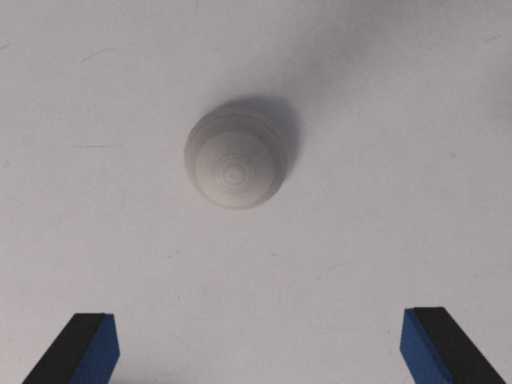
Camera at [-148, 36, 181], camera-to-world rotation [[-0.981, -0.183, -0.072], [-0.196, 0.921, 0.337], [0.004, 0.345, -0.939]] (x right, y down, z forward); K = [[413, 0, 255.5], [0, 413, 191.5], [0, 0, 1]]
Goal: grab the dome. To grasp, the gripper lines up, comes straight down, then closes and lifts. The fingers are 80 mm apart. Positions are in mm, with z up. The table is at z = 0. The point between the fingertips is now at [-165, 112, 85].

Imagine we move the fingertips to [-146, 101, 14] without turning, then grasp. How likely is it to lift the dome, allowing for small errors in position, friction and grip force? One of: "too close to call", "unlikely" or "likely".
too close to call

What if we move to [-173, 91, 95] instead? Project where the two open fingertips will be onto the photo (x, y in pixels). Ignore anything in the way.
[144, 298] and [474, 292]

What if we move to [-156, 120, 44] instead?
[126, 276] and [336, 272]
